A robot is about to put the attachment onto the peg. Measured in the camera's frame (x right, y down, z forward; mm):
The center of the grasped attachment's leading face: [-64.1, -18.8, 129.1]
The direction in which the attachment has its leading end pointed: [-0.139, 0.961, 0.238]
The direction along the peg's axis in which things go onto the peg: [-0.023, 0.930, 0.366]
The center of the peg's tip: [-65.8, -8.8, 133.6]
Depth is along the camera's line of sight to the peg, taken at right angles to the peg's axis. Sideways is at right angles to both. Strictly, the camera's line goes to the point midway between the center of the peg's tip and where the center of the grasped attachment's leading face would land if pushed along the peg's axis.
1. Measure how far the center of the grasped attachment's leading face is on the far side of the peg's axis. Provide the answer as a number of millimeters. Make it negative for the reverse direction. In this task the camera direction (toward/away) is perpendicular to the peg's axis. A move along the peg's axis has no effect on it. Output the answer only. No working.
-1.1
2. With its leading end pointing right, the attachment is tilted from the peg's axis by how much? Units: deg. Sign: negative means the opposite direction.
-9
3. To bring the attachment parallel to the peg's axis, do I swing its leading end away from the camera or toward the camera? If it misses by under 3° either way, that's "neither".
Away
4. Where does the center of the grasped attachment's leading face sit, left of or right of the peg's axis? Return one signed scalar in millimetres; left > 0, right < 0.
-1.1
